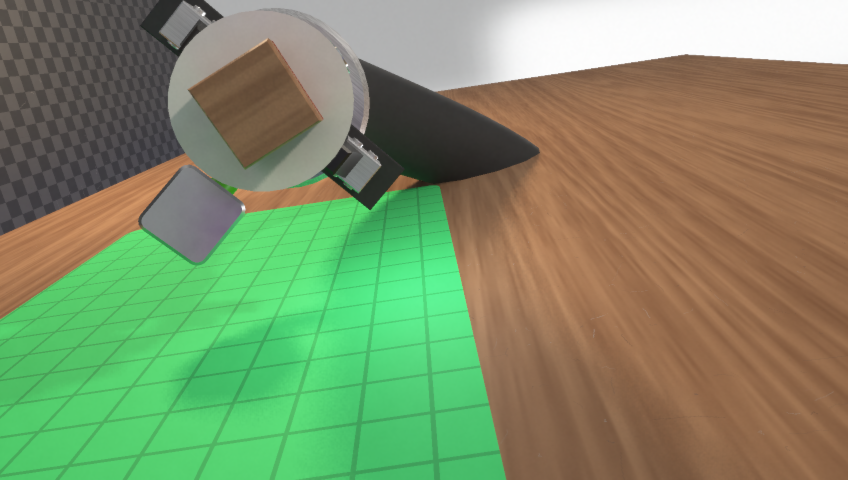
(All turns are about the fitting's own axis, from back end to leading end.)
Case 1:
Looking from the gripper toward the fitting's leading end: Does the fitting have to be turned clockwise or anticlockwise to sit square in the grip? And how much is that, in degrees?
18 degrees clockwise
